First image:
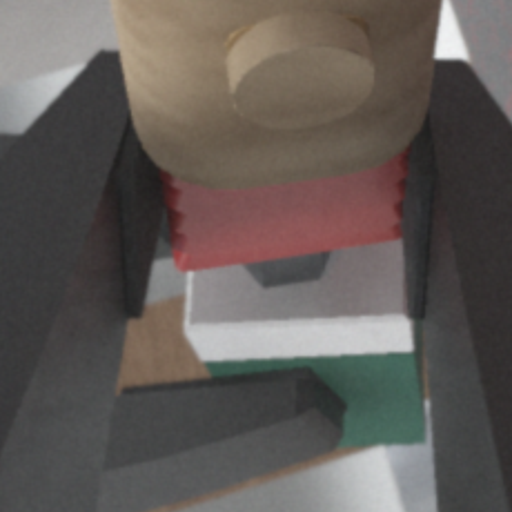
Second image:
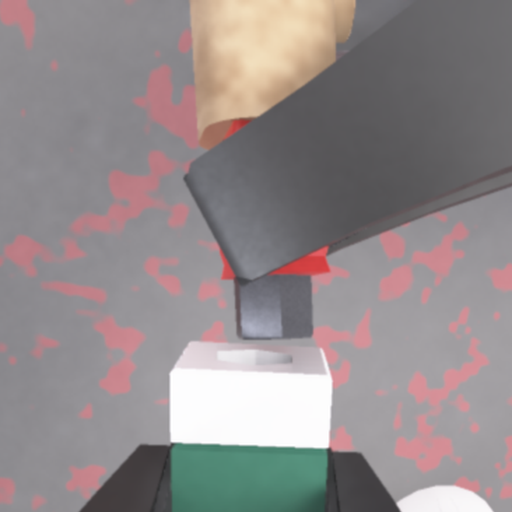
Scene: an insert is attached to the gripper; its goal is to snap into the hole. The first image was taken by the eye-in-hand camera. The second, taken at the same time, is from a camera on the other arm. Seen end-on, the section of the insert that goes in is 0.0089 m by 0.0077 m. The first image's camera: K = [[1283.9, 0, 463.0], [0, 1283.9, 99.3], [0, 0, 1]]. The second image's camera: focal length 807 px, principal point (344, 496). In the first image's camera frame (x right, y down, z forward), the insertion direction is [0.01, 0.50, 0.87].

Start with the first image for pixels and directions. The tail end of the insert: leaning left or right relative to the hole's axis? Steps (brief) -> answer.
Leading end at (284, 242)
20 mm back along its center line: (282, 99)
If it were straight, that would be at (243, 120)
The difference has a component of 43.4 px right
At about 15.36 px/mm, that's 43.4 / 15.36 = 2.8 mm
Its tail end leans asin(2.8 / 20) = 8° that way, so its leading end points left
Answer: Right
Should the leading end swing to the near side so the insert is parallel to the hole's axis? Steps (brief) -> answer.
Leading end at (284, 242)
20 mm back along its center line: (282, 99)
If it were straight, that would be at (243, 120)
The difference has a component of 9.4 px to the far side
At about 13.05 px/mm, that's 9.4 / 13.05 = 0.7 mm
Its tail end leans asin(0.7 / 20) = 2° that way, so its leading end points to the near side
Answer: No
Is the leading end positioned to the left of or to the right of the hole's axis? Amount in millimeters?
1.4 mm left
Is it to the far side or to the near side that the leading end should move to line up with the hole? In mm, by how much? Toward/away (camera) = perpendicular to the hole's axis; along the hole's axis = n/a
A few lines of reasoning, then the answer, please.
The first image: leading end at (284, 242), hole at (298, 229)
The second image: leading end at (274, 338), hole at (254, 357)
Let g be the gap along the axis, d the offset away from the first image's camera, and s the offset to the right in the first image
s ≈ -1.4 mm
In the first image it looks -0.7 mm out along the axis: 0.43 g + 0.9 d + 0.01 s = -0.7
In the second image it looks 2.1 mm out along the axis: 0.98 g - 0.05 d + 0.17 s = 2.1
Solving: g = 2.3 mm, d = -1.9 mm
Answer: 1.9 mm to the far side
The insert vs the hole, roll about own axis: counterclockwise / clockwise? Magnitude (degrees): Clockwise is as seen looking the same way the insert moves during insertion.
10 deg counterclockwise
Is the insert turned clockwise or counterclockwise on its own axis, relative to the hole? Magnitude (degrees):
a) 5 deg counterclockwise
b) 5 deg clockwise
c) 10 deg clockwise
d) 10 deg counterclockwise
d
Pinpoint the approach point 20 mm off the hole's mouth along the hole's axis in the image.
(261, 108)
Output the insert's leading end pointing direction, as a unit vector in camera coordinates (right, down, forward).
[-0.11, 0.56, 0.82]
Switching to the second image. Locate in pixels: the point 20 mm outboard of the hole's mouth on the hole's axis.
(258, 163)
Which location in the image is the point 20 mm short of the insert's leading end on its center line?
(266, 142)
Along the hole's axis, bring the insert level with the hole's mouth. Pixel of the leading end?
(274, 359)
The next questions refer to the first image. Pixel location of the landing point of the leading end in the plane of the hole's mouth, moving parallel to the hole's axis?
(288, 254)
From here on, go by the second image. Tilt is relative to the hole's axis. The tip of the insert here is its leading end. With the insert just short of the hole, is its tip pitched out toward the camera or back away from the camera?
Out toward the camera
